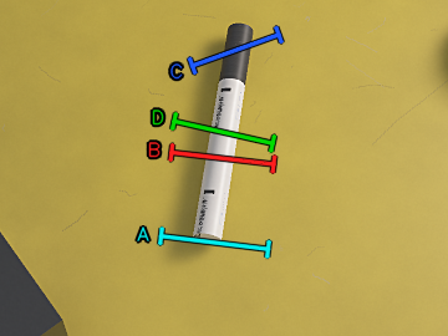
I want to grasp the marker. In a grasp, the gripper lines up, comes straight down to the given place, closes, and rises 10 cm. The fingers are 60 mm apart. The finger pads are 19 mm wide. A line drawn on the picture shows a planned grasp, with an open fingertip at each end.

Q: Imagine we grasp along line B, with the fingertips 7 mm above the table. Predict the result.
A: It's held firmly, and lifts cleanly.
